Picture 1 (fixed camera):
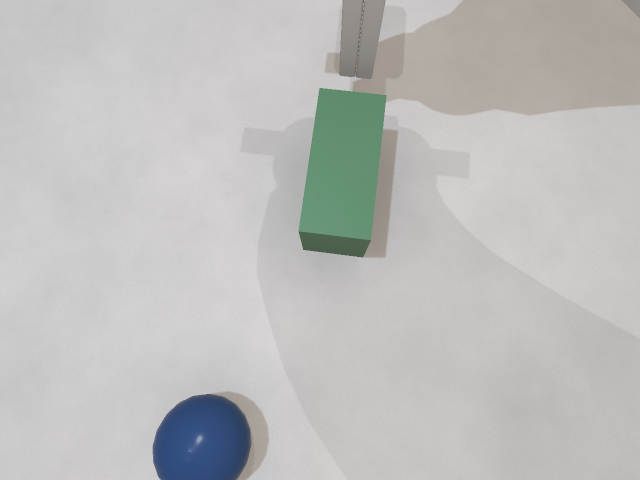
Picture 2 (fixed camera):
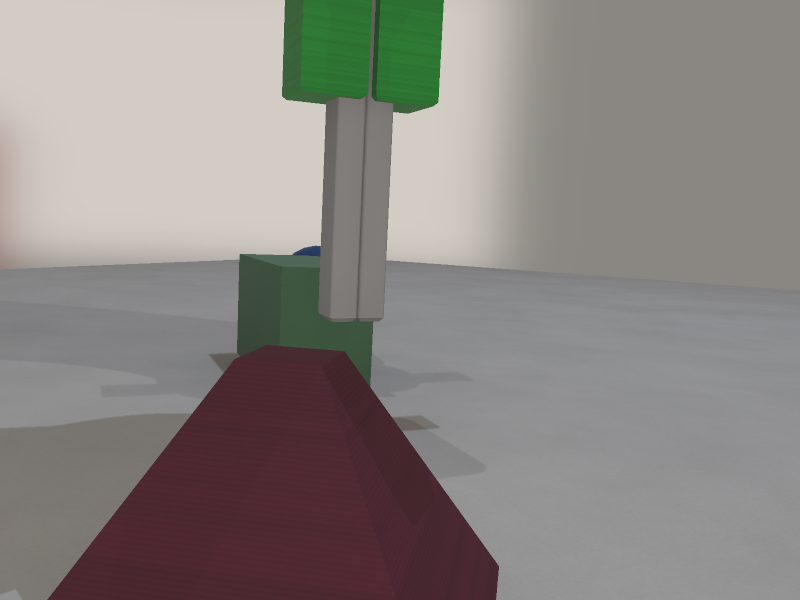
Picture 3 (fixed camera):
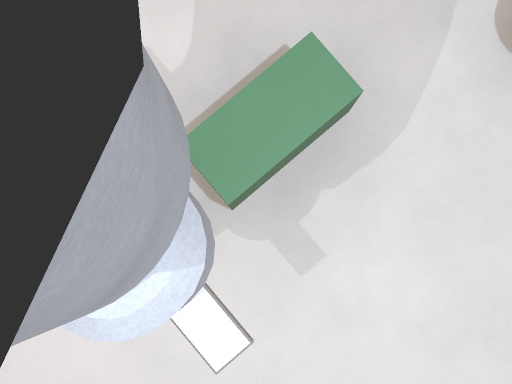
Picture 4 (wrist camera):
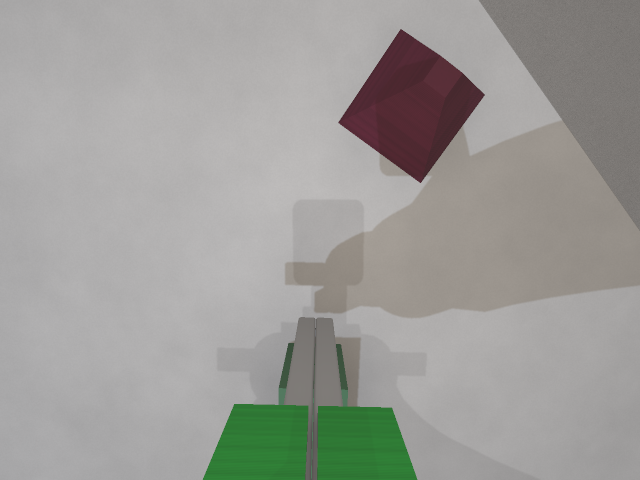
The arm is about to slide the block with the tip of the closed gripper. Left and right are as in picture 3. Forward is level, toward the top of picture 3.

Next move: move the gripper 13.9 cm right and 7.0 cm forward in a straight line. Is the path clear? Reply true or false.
false
